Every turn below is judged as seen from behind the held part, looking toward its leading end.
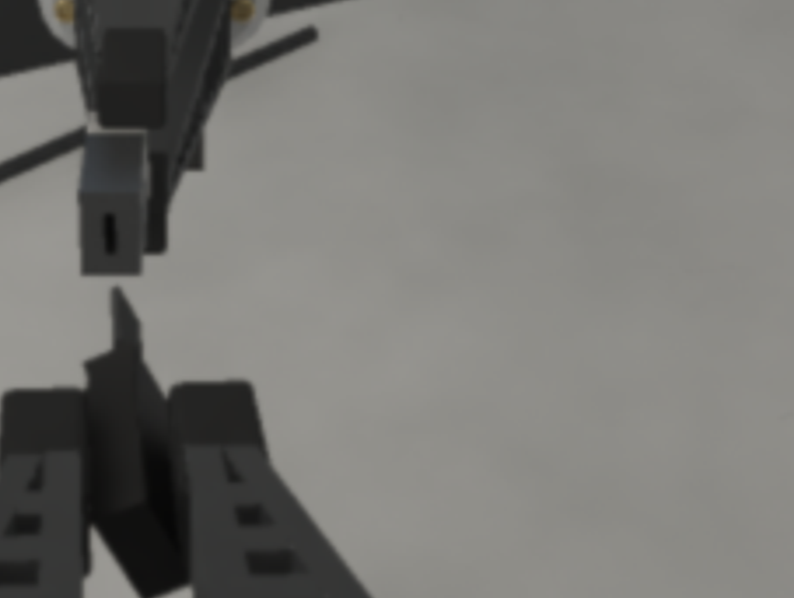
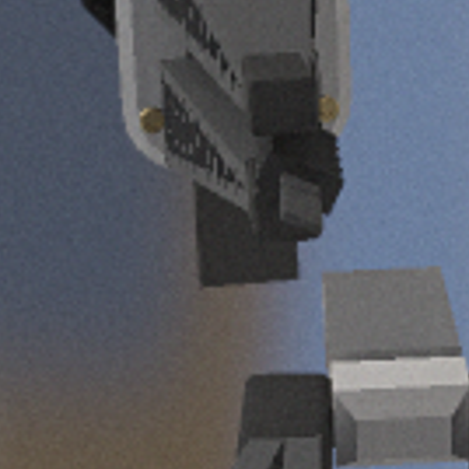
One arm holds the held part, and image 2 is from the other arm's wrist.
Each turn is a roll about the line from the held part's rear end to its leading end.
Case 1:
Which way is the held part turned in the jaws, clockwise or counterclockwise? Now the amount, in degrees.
25° counterclockwise
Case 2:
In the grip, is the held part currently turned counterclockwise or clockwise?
Counterclockwise
